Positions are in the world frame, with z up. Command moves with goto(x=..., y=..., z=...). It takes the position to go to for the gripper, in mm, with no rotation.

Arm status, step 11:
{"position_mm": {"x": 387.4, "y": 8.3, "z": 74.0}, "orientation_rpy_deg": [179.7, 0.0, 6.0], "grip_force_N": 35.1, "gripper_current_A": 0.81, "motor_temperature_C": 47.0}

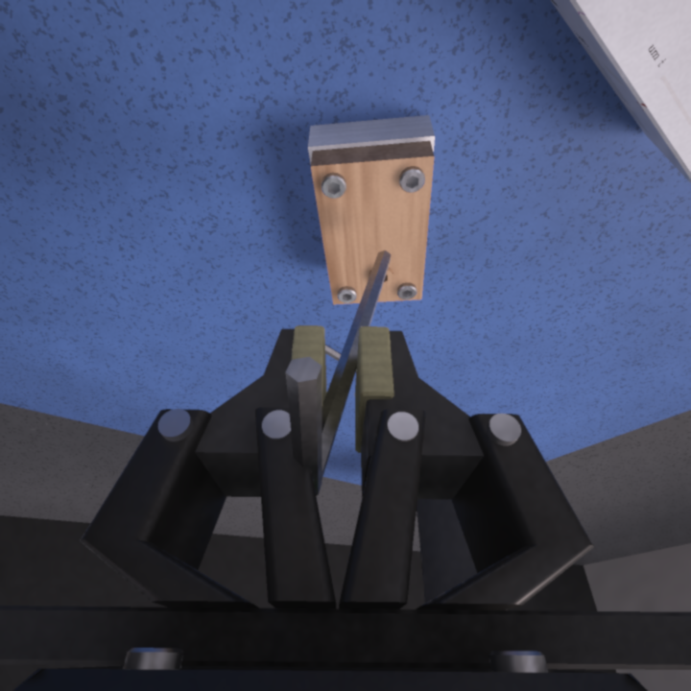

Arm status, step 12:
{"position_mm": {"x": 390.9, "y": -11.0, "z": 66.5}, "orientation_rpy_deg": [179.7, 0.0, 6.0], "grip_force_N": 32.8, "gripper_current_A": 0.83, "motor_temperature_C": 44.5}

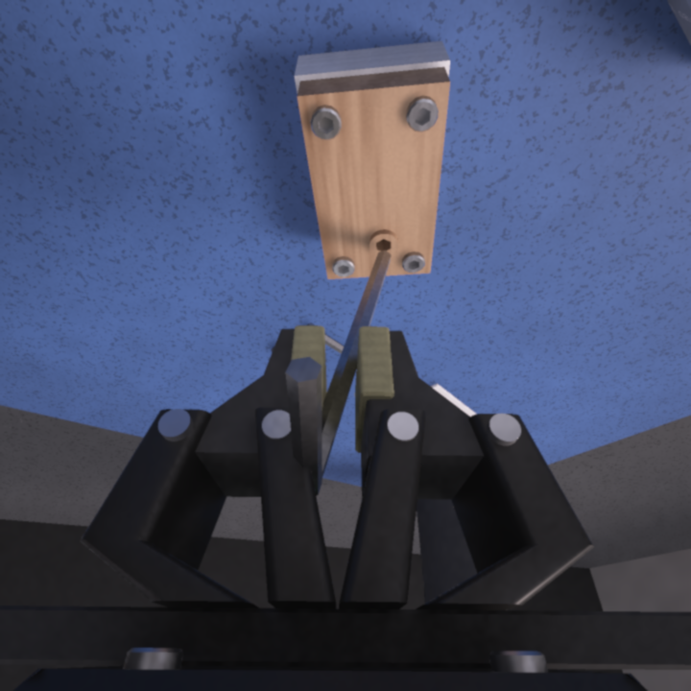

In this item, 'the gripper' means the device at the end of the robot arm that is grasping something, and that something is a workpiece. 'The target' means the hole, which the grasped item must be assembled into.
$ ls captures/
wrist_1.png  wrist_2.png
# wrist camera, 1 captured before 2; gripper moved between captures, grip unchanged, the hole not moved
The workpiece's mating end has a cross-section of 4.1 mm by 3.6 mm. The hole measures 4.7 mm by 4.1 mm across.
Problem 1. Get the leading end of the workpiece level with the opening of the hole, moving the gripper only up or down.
goto(x=390.9, y=-11.0, z=62.2)
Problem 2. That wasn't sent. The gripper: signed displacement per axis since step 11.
{"x": 3.5, "y": -19.3, "z": -7.5}
